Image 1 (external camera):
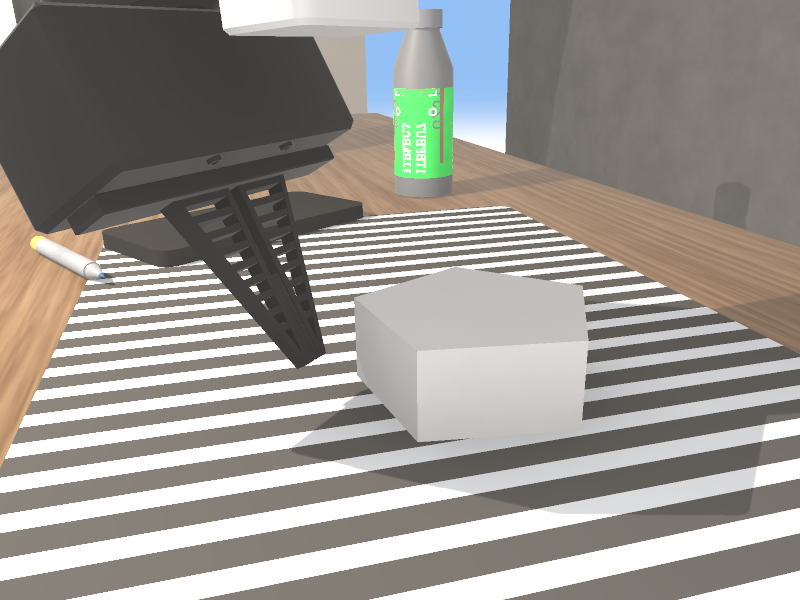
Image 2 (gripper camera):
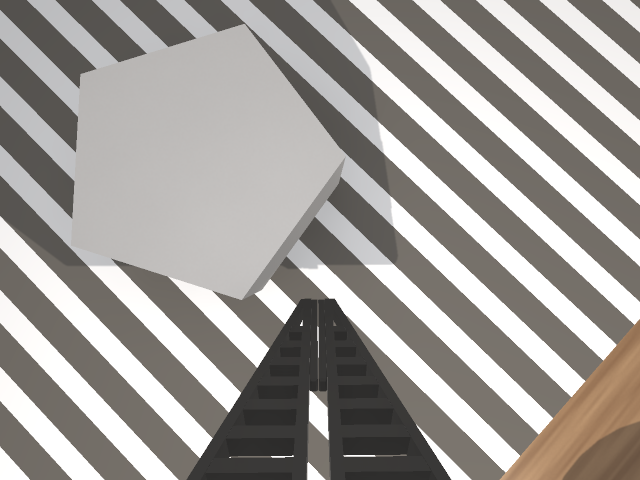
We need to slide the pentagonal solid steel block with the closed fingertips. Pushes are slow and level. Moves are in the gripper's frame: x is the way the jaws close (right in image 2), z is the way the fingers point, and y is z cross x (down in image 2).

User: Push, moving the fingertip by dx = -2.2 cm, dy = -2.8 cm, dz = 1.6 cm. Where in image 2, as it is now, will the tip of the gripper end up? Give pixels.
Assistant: [255, 209]

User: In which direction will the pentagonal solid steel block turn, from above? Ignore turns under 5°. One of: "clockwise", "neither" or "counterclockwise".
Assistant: neither

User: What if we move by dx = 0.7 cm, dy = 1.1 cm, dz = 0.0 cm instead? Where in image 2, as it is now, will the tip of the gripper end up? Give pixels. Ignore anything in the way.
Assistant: [338, 329]

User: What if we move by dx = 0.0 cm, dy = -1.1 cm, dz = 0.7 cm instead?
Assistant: [317, 266]
